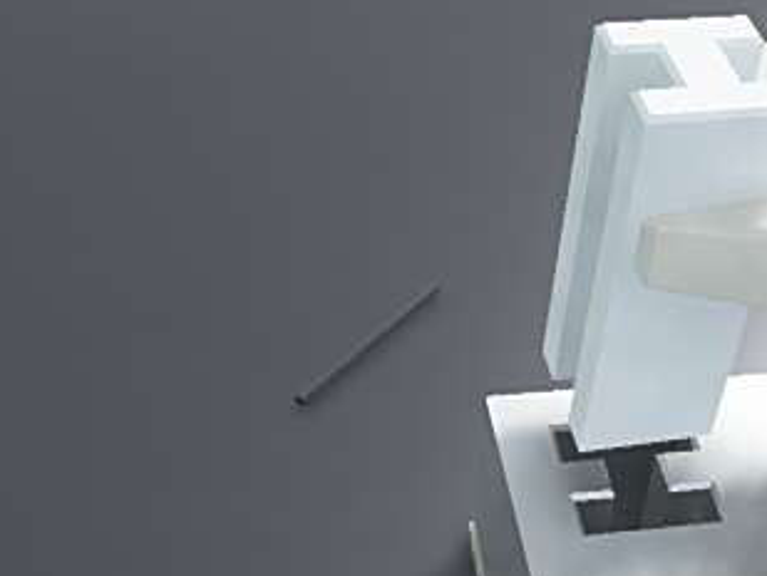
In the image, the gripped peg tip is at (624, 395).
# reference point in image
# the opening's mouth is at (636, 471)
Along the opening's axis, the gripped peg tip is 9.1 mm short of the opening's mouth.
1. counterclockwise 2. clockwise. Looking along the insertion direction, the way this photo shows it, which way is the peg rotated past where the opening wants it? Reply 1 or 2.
1
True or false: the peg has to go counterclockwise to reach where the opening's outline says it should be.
False.
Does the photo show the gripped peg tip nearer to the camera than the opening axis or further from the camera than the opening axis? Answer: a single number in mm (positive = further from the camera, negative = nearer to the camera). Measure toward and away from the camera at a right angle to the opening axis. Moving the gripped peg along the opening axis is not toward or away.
11
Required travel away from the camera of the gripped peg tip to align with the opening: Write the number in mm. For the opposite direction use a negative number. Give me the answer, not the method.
-11
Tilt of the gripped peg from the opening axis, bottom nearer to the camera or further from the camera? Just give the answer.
further
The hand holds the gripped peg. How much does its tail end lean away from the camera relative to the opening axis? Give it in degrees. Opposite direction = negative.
-3
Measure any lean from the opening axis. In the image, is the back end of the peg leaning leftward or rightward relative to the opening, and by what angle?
Rightward, 2°
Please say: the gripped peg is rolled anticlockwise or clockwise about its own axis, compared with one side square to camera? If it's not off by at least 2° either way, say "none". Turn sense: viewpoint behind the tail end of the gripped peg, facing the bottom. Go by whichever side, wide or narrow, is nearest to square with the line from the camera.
anticlockwise
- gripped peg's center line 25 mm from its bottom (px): (645, 304)
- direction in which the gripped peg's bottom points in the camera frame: [-0.09, 0.71, 0.70]
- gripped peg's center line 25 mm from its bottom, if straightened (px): (642, 299)
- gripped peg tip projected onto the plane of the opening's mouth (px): (618, 427)
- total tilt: 3°
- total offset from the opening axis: 12 mm
